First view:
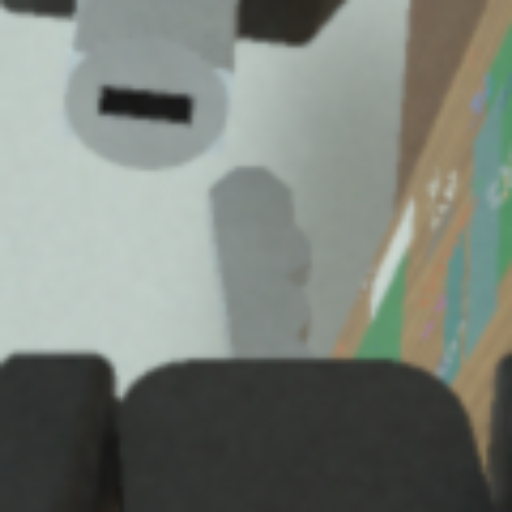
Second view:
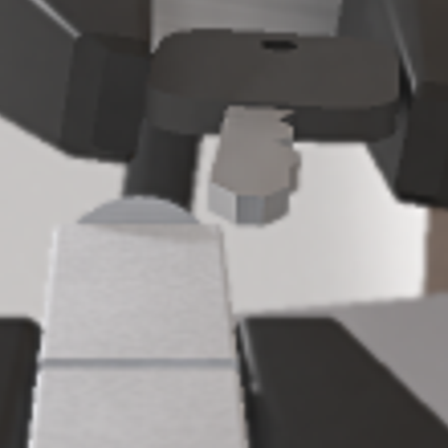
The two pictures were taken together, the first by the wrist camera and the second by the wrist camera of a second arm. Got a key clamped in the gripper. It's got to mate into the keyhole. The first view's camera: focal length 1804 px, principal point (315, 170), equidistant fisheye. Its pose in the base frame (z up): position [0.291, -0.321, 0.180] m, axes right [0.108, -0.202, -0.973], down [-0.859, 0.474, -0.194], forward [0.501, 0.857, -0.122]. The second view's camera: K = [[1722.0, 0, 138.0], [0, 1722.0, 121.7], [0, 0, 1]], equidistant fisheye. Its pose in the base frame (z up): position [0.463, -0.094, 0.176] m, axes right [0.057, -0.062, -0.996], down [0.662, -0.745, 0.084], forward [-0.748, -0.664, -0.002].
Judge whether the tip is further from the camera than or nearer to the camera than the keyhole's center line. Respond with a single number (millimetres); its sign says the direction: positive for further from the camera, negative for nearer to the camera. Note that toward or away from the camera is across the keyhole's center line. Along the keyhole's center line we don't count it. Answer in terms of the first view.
5.0
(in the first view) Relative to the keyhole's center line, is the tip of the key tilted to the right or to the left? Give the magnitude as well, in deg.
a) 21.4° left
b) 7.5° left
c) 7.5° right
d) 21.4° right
b
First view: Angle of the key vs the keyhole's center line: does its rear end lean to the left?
no
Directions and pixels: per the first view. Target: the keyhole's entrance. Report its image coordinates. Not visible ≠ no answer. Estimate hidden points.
(146, 104)
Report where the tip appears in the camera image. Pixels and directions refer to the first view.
(248, 178)
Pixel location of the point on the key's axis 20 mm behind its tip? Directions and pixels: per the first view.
(277, 346)
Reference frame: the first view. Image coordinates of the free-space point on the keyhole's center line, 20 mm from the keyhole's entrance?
(127, 264)
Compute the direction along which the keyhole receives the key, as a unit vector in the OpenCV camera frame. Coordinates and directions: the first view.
[-0.01, -0.61, 0.79]
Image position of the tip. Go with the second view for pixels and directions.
(249, 211)
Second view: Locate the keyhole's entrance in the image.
(138, 273)
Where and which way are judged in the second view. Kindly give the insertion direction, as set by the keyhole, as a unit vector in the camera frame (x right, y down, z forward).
[0.00, 0.32, -0.95]
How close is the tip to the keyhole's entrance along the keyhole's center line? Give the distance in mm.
2.4 mm
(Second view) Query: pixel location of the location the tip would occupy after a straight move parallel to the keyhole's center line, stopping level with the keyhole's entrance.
(251, 222)
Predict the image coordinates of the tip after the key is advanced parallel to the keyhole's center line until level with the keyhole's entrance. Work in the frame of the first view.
(249, 160)
